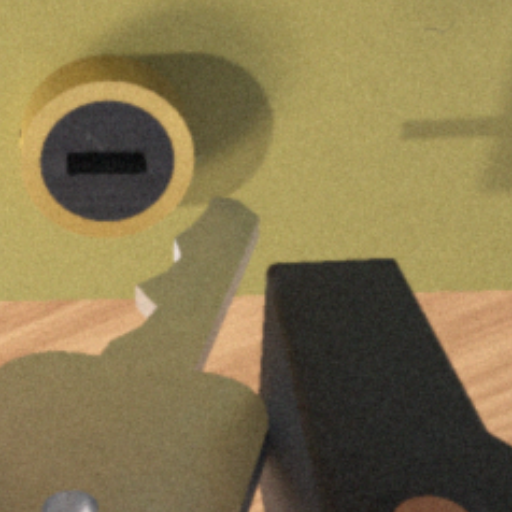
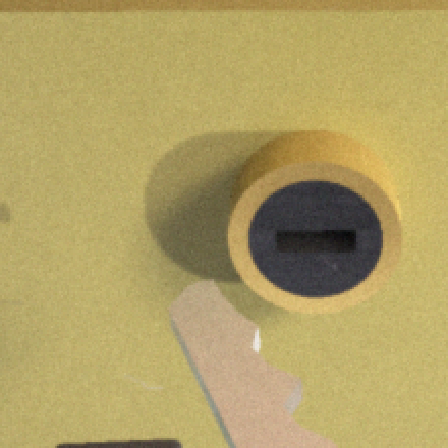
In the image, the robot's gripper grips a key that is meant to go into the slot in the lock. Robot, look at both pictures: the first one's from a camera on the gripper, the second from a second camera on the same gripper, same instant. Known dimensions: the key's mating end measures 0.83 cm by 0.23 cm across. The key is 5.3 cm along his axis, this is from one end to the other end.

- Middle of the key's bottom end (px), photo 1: [225, 208]
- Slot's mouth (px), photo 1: [107, 162]
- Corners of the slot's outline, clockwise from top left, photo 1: [66, 152], [148, 150], [147, 173], [67, 174]
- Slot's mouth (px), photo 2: [315, 241]
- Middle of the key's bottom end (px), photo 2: [202, 292]
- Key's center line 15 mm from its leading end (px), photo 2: [249, 380]
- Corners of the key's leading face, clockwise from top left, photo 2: [188, 285], [212, 279], [215, 298], [191, 304]
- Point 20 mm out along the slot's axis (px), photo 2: [318, 357]
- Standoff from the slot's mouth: 9.5 mm
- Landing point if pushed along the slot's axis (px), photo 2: [206, 240]
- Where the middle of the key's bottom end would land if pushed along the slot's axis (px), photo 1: [214, 164]
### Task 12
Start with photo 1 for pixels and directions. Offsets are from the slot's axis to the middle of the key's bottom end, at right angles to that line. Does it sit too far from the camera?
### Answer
Yes.
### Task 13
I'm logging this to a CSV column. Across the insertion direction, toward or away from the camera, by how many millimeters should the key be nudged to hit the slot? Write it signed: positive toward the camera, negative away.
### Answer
2.2
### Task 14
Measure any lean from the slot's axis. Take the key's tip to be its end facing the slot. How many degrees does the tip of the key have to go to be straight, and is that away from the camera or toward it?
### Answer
4°, toward the camera
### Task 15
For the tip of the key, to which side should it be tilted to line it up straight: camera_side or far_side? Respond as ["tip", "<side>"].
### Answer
["tip", "camera_side"]
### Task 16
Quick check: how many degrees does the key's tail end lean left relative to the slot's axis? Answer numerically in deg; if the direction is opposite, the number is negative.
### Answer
19
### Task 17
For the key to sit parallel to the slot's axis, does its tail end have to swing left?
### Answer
No
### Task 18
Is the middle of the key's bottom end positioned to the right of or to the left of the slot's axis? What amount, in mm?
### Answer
11.2 mm right
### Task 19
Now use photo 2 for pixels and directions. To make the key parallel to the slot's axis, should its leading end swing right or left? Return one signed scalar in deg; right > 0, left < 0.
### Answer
20
